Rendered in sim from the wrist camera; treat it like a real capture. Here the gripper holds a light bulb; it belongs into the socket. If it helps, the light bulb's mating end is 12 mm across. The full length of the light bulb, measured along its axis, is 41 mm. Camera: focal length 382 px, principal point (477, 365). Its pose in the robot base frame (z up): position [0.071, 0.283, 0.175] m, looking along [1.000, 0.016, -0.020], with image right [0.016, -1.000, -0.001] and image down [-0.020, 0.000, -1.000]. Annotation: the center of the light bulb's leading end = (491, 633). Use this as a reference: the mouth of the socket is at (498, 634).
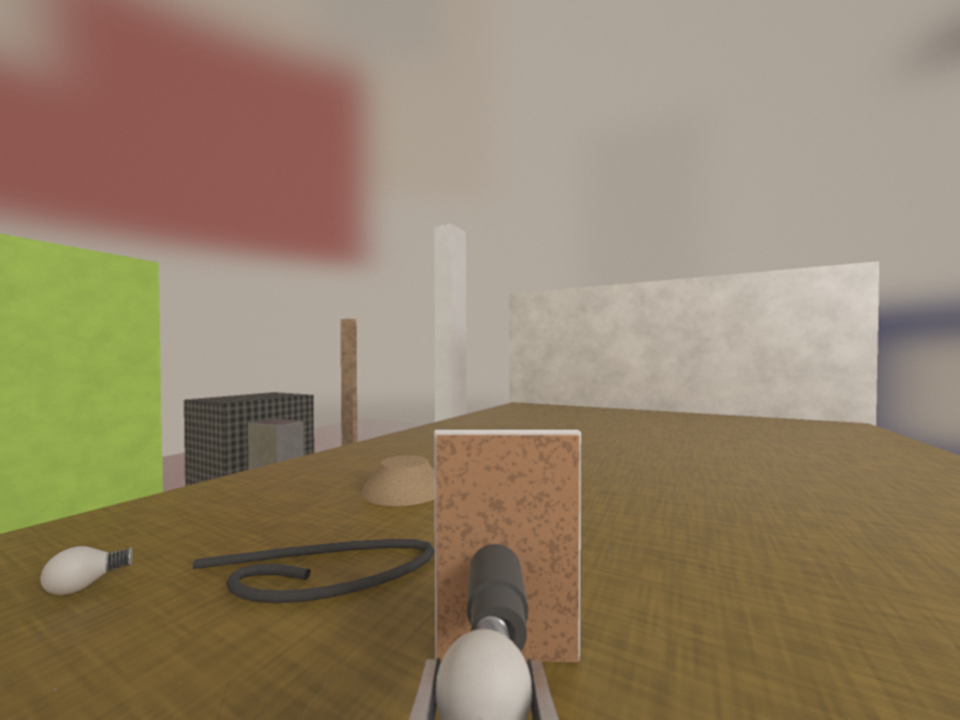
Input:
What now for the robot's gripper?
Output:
Tilt the light bulb's tail end 5.7° right and 9.5° to the far side, pivoting on its leading end. Shift the light bulb 2 mm right and 4 mm to the far side. Then guide it straight in.
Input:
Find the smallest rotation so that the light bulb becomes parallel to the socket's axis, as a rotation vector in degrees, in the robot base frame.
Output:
[0, -9, 6]
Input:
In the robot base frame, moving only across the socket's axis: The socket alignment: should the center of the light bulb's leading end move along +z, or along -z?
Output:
-z
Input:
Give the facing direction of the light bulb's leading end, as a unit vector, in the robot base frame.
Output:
[0.98, -0.11, -0.16]
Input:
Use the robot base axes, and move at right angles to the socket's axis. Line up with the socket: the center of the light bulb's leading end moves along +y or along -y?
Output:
-y
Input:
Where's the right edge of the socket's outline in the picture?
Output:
(515, 633)
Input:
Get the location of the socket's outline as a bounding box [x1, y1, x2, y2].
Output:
[481, 617, 515, 650]
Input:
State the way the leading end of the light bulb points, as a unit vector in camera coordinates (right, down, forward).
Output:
[0.12, 0.14, 0.98]
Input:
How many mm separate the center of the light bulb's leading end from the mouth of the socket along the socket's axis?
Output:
5 mm
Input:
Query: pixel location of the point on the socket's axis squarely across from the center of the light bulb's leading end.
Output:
(499, 644)
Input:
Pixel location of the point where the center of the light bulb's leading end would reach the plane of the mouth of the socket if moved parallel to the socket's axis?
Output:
(491, 624)
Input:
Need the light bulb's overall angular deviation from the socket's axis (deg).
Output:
11.1
